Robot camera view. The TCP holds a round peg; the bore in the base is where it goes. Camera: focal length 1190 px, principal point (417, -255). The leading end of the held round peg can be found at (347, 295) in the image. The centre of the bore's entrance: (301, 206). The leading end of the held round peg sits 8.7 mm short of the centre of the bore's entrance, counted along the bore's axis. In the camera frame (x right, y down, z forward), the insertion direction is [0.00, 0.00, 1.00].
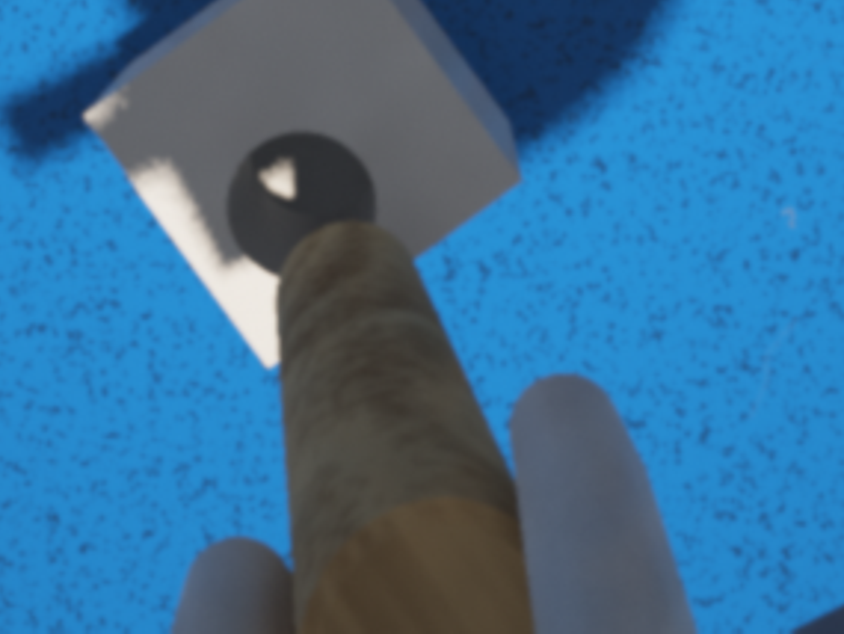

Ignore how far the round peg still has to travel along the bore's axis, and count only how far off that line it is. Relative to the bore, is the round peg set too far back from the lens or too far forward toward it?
Too far back from the lens, 8.1 mm.
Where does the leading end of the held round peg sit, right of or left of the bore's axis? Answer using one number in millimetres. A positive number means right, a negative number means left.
9.3
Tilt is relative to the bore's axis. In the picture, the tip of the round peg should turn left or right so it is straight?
right
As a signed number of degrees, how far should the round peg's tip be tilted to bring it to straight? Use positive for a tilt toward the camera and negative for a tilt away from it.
+9°
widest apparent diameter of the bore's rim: 150 px
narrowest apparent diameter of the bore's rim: 149 px
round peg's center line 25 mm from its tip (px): (364, 360)
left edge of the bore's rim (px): (227, 192)
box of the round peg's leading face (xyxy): [283, 228, 411, 363]
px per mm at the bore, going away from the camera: 6.5
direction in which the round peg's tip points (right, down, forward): [-0.14, 0.12, 0.98]
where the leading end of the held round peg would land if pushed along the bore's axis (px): (351, 269)
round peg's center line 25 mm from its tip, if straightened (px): (336, 386)
